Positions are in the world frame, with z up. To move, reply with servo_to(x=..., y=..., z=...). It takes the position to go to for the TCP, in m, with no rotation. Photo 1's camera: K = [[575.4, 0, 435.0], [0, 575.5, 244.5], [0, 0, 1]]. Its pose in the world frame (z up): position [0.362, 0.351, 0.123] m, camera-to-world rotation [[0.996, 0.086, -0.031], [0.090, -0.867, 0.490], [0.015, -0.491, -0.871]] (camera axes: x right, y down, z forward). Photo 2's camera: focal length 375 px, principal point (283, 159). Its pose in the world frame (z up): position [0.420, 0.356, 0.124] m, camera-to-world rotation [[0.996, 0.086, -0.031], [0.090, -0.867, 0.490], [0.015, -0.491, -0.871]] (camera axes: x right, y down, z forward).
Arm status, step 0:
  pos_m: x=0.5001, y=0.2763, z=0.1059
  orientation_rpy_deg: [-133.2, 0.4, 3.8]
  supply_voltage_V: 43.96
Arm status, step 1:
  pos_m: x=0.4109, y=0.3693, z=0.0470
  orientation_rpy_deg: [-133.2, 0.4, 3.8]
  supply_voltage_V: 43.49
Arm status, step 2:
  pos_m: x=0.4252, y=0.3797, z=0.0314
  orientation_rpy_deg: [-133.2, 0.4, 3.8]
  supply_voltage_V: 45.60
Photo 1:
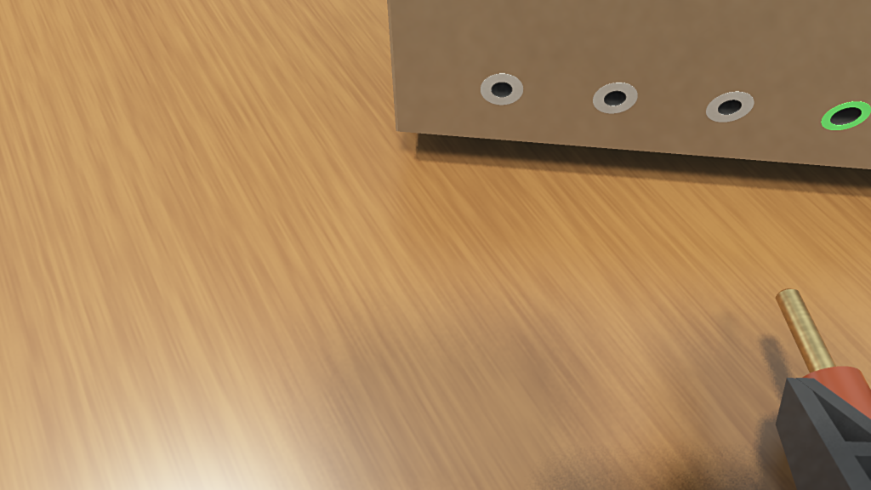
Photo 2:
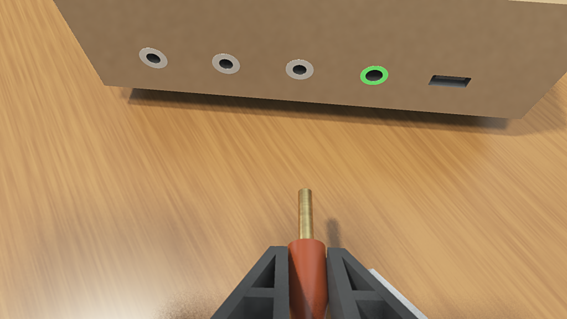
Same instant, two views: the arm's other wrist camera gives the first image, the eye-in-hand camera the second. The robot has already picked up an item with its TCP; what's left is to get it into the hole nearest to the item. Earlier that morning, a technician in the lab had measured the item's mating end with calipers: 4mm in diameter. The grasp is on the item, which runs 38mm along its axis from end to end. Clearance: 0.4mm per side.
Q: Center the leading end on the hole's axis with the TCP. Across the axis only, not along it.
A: servo_to(x=0.4206, y=0.3797, z=0.0339)
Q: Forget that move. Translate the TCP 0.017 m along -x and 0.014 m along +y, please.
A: servo_to(x=0.4082, y=0.3937, z=0.0314)
